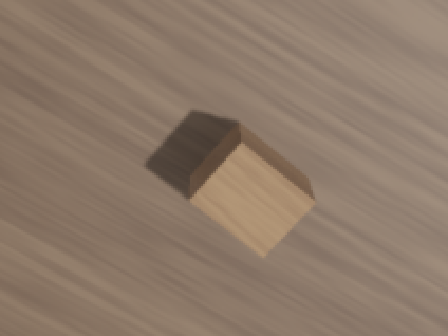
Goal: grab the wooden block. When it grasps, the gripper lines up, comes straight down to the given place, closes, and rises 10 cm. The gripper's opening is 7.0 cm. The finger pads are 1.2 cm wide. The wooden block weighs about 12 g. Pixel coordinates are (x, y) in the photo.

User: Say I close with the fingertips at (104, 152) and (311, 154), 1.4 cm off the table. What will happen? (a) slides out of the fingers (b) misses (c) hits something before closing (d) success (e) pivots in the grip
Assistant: a
